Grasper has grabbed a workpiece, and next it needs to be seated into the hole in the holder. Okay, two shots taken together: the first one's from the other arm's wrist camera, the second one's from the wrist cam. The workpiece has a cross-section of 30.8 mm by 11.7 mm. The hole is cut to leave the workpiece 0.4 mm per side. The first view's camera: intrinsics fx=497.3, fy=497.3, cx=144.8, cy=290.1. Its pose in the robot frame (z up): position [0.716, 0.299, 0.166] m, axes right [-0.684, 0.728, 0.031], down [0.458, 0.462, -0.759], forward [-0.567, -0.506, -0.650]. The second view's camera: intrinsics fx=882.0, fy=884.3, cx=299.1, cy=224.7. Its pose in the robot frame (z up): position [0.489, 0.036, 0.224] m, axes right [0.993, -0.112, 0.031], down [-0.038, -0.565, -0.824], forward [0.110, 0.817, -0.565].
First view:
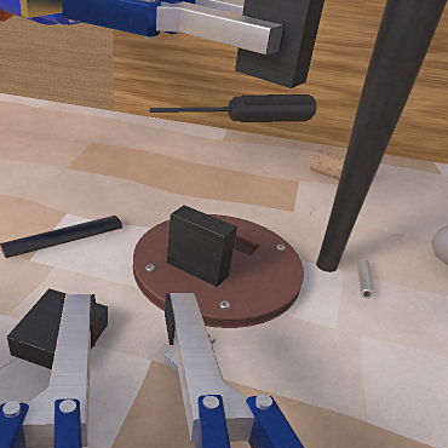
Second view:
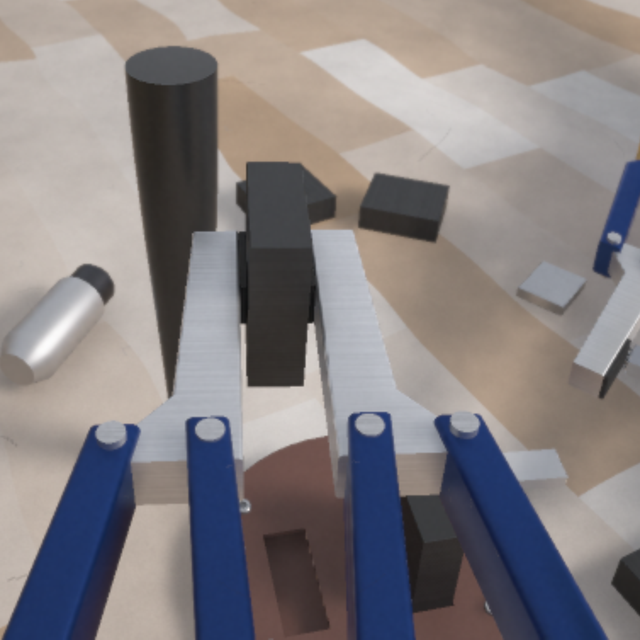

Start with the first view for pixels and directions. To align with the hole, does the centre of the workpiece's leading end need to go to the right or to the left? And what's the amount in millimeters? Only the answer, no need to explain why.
Left, 5 mm
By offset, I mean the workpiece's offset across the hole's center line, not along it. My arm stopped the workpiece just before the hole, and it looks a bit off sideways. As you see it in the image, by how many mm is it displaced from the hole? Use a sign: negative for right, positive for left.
-5 mm
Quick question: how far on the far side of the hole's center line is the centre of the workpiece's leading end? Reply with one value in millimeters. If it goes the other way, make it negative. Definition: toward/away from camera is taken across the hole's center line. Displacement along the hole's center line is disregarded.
6
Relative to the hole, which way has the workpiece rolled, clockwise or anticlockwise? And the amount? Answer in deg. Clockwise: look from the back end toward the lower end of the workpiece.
Clockwise, 8°
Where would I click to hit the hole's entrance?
x=230, y=240
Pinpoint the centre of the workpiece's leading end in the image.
x=269, y=76
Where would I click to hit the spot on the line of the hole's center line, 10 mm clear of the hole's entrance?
x=232, y=225
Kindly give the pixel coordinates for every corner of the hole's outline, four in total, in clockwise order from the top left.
x=200, y=234, x=212, y=225, x=260, y=245, x=249, y=255
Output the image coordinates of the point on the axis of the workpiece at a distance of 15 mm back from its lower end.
x=276, y=41
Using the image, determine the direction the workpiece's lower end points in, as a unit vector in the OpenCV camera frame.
[-0.02, 0.75, 0.66]
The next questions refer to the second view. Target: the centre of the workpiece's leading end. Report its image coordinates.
x=272, y=337
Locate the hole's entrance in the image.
x=295, y=579
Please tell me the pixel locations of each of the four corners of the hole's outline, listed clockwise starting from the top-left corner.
x=262, y=534, x=304, y=528, x=330, y=628, x=284, y=637
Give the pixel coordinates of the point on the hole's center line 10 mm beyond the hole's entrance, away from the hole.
x=296, y=557
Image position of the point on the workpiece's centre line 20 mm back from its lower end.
x=275, y=263
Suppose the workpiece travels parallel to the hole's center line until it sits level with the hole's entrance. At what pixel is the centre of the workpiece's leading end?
x=267, y=577
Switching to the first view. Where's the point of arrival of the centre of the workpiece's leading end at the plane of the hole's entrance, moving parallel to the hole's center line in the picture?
x=240, y=235
